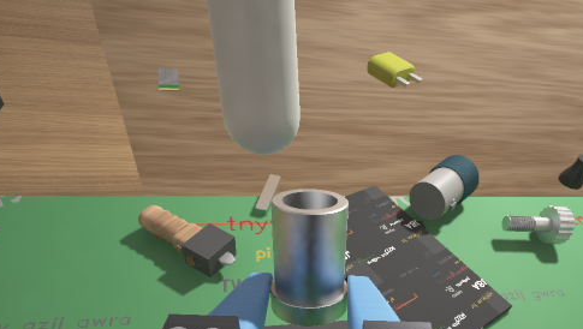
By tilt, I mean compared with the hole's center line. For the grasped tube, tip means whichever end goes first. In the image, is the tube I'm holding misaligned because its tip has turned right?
Yes

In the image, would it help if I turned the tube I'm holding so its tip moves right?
No

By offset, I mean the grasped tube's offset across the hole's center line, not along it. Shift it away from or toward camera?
Away

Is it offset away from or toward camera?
Toward

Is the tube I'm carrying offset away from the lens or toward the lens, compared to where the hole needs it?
It's offset toward the lens.

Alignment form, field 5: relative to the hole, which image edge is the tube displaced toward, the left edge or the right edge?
Left edge

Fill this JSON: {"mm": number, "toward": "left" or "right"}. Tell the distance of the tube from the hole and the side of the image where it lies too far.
{"mm": 11, "toward": "left"}

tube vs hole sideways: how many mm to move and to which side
11 mm, right
